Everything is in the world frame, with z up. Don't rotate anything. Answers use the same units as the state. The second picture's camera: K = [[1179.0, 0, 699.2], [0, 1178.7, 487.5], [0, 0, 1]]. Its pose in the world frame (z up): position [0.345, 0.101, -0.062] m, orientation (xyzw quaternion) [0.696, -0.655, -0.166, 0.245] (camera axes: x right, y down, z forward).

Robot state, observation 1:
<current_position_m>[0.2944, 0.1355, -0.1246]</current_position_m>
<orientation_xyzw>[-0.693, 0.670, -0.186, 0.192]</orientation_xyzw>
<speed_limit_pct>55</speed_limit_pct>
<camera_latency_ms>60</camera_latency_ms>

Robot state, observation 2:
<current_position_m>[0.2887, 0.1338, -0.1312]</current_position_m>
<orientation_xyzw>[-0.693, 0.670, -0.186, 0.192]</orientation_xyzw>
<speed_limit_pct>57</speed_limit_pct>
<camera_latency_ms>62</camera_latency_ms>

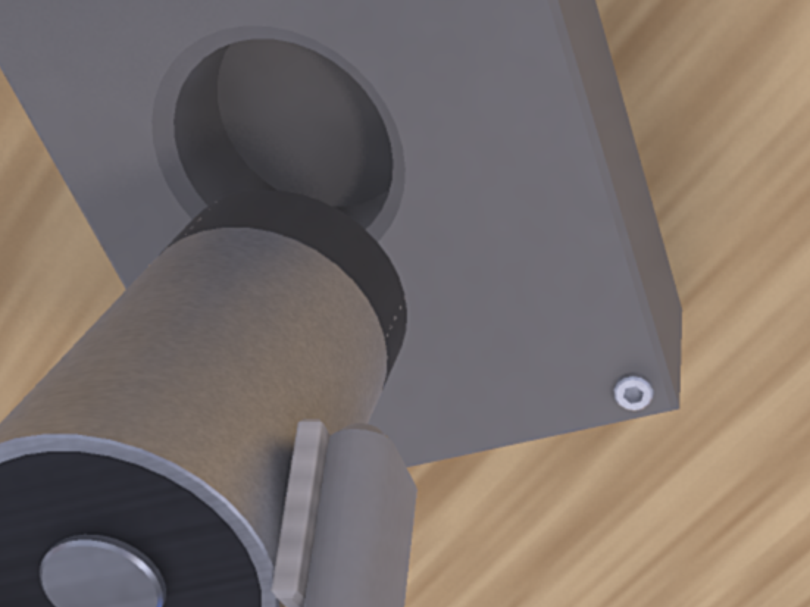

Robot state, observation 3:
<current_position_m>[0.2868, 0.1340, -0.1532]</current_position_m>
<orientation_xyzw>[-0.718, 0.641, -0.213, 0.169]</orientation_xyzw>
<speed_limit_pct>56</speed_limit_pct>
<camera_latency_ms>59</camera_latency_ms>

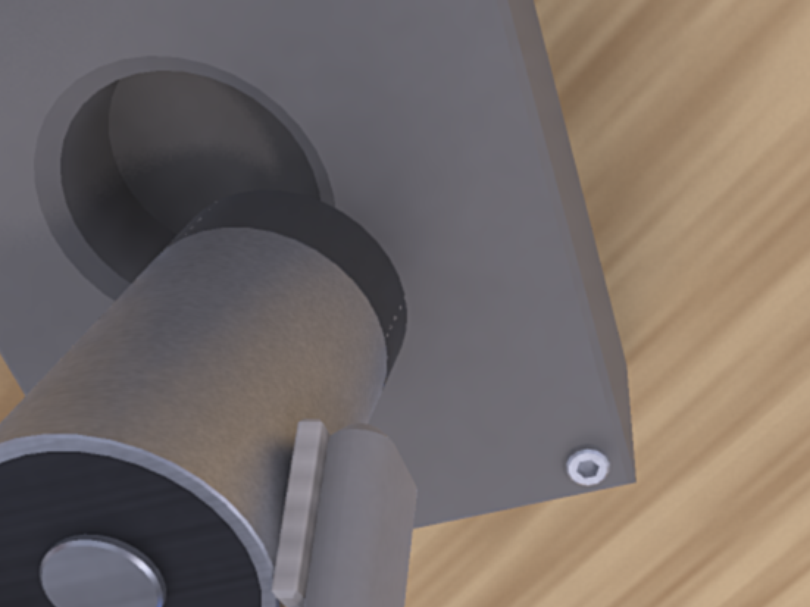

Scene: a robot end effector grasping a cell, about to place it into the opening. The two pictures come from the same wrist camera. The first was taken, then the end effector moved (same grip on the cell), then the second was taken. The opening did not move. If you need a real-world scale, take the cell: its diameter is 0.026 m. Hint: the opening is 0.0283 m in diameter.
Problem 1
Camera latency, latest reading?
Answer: 59 ms

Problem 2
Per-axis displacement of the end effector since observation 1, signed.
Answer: [-0.0076, -0.0015, -0.0286]

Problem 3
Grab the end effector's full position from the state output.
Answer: [0.2868, 0.1340, -0.1532]
